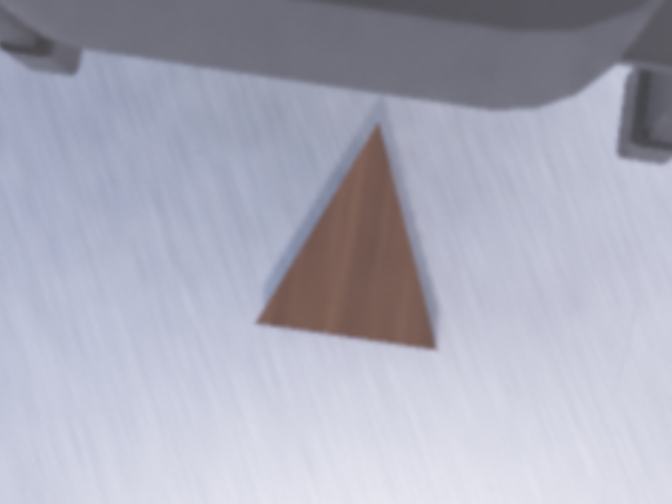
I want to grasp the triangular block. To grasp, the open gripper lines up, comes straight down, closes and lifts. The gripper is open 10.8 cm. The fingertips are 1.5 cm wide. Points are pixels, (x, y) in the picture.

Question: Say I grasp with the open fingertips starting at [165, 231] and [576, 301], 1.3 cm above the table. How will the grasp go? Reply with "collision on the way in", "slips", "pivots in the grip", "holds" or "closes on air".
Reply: holds
